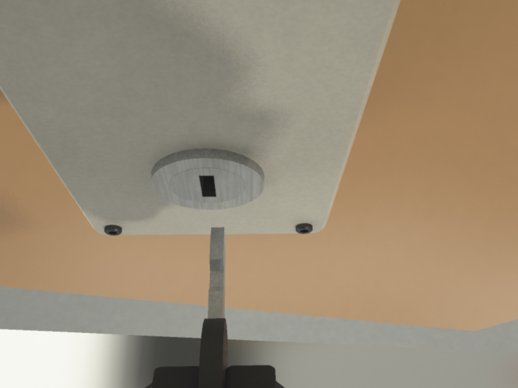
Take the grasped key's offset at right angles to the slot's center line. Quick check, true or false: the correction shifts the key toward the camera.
True

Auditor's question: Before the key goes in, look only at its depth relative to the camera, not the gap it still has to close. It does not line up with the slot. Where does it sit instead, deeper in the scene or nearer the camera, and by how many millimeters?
Deeper in the scene, 4.3 mm

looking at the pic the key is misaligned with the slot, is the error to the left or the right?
to the right

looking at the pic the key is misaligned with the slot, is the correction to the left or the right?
to the left

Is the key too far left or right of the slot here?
right
